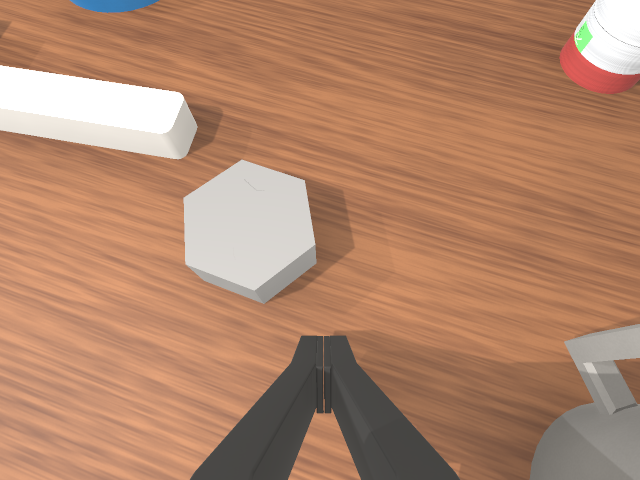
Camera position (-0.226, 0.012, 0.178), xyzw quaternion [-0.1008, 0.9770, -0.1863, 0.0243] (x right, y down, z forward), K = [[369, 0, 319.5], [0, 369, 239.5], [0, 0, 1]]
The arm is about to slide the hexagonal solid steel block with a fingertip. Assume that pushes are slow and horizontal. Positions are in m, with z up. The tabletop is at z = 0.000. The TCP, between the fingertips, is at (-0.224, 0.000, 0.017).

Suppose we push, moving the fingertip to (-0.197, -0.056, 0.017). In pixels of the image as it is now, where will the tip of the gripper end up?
(292, 222)

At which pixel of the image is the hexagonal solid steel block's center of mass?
(252, 231)

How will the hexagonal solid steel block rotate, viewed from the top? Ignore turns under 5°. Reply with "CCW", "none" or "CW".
CCW

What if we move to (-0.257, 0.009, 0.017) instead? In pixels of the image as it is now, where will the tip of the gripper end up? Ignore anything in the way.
(399, 395)
